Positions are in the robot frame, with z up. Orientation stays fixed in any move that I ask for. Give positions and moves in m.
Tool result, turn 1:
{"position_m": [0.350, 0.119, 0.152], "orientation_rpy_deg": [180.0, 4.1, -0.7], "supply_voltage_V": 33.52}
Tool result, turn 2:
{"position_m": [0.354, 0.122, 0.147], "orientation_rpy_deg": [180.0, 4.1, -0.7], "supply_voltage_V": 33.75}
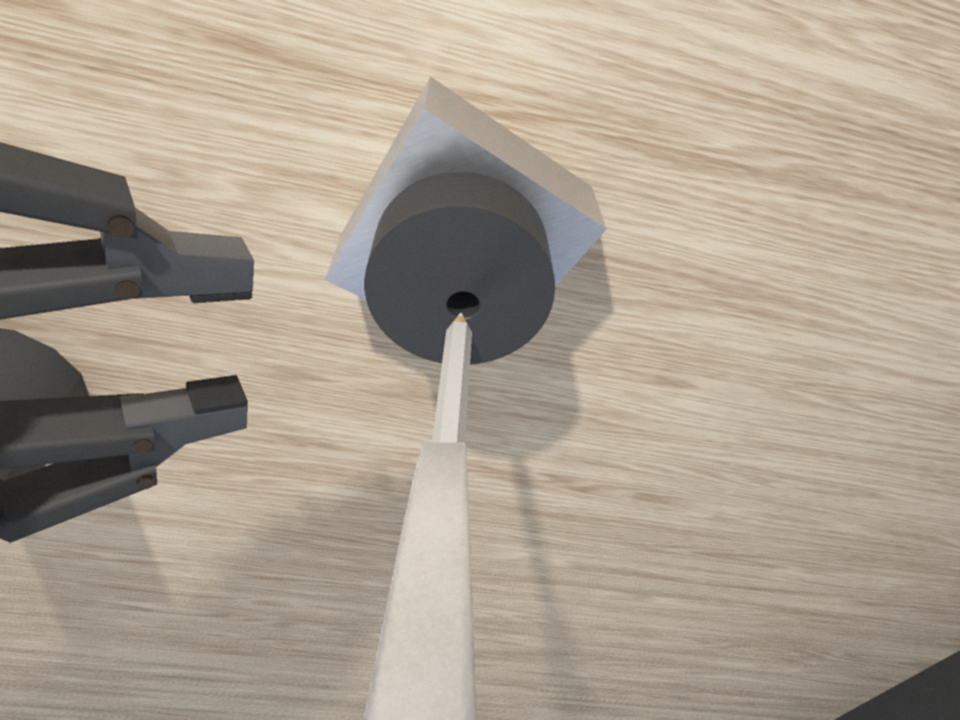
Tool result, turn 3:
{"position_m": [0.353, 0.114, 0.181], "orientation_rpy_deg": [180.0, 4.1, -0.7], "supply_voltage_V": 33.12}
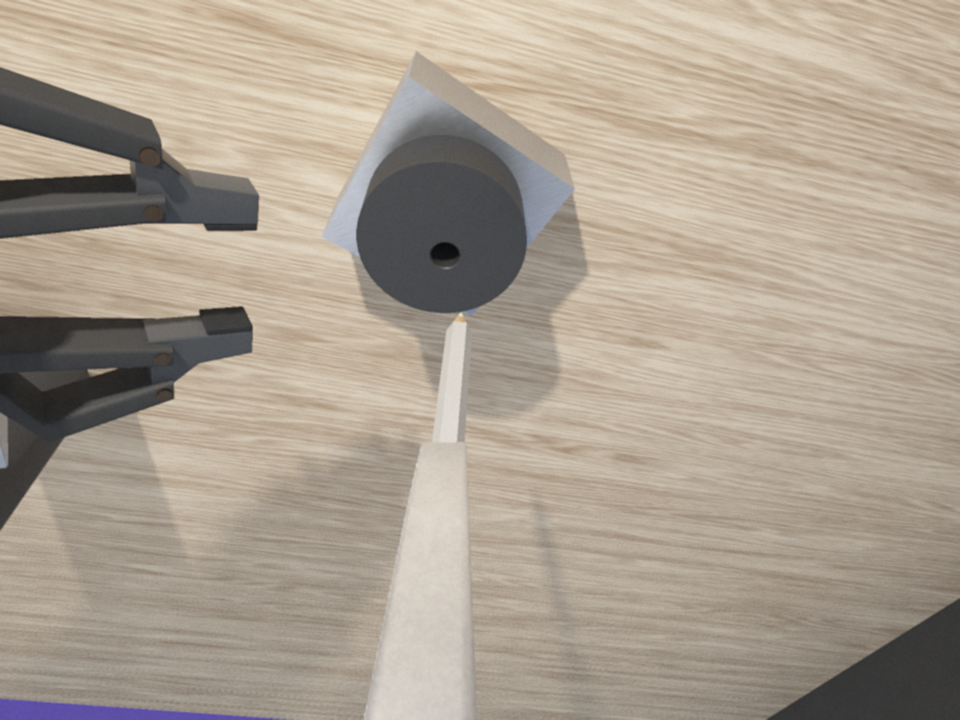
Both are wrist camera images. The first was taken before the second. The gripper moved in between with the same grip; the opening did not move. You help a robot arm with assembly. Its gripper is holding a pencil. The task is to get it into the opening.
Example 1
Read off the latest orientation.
[180.0, 4.1, -0.7]
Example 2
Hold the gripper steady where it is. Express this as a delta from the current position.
[0.000, 0.000, 0.000]
